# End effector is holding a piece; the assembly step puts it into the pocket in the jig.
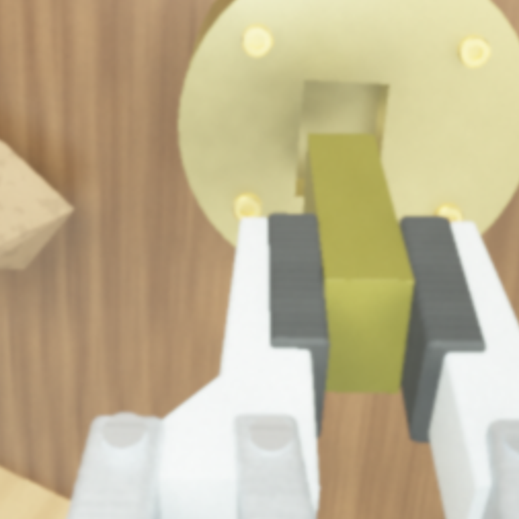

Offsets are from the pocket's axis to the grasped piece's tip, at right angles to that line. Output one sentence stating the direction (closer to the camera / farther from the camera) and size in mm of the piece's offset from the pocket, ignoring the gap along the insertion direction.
The piece is 1.3 mm farther from the camera.
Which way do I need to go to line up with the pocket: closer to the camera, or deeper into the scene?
Closer to the camera.
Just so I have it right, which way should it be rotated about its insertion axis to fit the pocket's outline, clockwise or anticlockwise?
Clockwise
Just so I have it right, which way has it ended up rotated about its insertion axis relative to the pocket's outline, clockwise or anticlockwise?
Anticlockwise
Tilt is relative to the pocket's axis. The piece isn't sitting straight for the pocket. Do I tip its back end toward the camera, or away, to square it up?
Toward
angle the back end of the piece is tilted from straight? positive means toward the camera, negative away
-7°
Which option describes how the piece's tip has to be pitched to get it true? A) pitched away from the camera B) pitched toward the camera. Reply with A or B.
A
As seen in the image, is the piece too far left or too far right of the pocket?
Too far left
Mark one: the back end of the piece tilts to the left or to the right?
left
